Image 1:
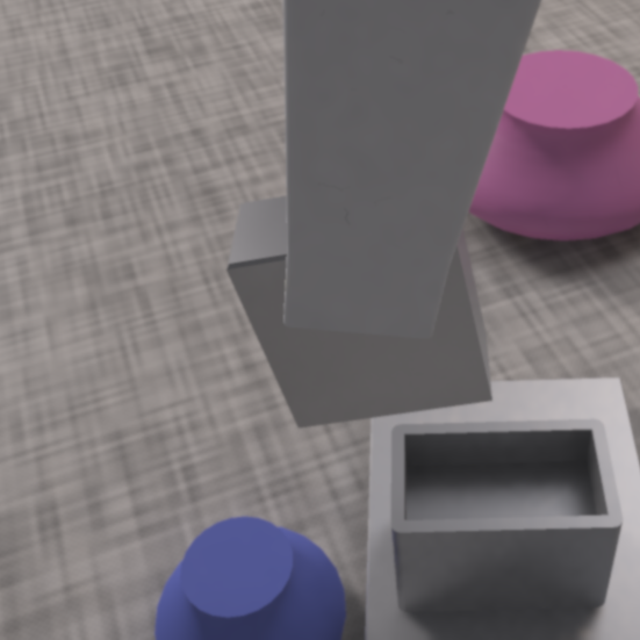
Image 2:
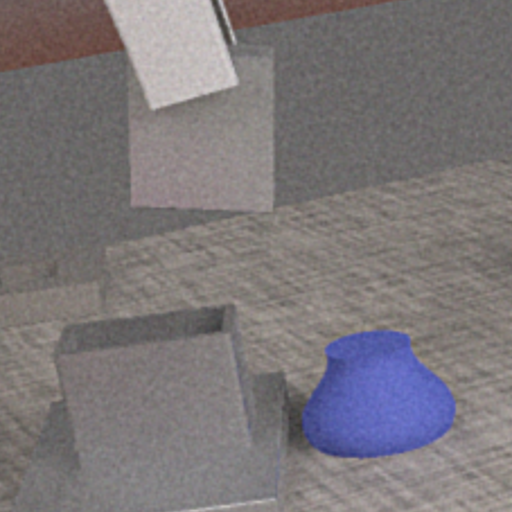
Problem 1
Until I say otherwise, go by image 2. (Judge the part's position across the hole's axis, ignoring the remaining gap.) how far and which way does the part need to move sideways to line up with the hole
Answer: 20.8 mm left
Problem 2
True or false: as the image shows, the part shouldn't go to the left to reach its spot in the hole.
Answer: False
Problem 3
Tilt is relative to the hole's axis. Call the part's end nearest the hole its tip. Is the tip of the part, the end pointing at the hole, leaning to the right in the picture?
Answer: No
